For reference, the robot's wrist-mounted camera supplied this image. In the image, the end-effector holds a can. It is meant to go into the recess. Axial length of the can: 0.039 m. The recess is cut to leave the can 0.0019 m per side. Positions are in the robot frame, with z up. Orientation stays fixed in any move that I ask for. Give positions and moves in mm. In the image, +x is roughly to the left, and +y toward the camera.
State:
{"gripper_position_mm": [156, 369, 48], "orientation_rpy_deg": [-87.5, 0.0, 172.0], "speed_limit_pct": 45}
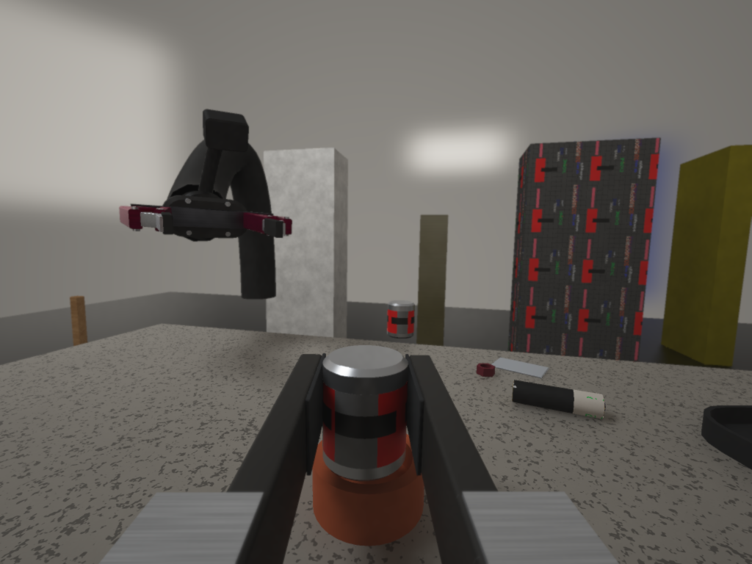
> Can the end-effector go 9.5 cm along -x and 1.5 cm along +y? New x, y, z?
[61, 384, 48]
